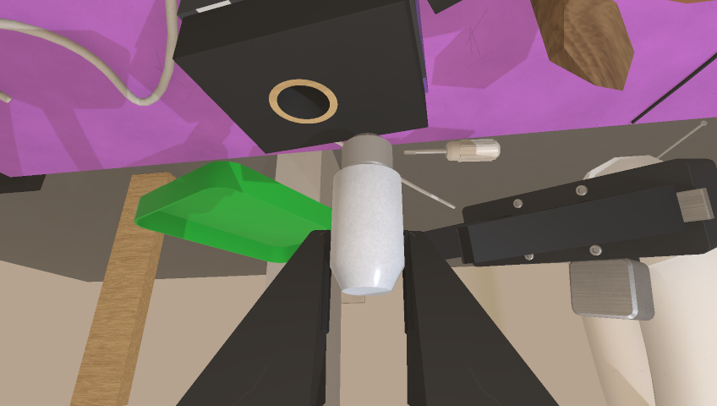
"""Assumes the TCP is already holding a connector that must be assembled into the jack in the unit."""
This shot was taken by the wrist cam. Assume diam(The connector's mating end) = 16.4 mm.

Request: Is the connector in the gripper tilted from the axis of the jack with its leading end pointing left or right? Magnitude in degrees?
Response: Right, 1°
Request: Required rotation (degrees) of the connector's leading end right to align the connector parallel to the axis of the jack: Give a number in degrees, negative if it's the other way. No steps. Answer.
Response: -1
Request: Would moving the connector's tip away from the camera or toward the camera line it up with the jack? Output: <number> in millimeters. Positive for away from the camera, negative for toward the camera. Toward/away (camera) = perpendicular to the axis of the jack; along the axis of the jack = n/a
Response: -6.3
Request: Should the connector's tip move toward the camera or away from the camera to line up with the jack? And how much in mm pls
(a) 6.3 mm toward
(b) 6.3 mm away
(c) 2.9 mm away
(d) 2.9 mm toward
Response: a
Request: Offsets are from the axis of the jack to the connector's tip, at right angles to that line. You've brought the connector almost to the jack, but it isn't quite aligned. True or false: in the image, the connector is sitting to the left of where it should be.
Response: False
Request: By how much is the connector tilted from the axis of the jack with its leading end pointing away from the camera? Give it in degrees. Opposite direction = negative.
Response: 0
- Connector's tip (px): (367, 142)
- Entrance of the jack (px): (303, 103)
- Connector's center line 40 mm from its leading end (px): (367, 261)
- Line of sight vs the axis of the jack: 52°
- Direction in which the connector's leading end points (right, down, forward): [0.01, -0.92, 0.40]
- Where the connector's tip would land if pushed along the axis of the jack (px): (366, 117)
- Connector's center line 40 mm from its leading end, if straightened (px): (369, 261)
